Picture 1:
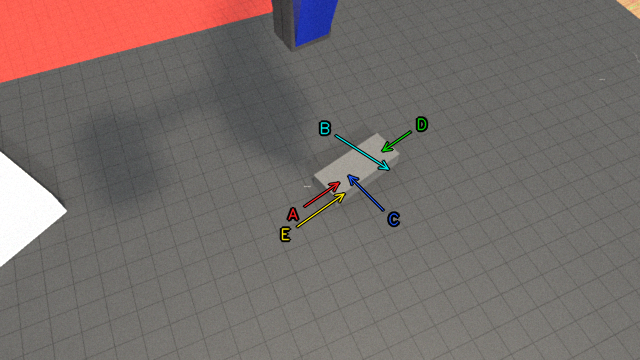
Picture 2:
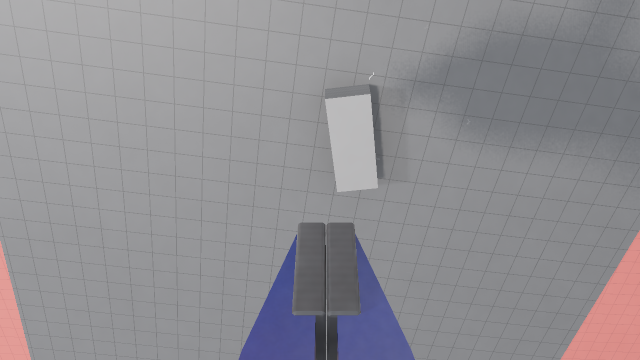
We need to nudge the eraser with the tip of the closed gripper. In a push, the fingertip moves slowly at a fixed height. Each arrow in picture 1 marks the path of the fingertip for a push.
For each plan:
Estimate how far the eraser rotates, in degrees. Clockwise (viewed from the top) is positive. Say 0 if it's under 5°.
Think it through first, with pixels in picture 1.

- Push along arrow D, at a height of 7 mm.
Center of mass: (356, 169)
Path: (410, 131) to (383, 150)
The line of the push goes through the center of mass.
That leaves almost no lever to turn it.
Answer: 0
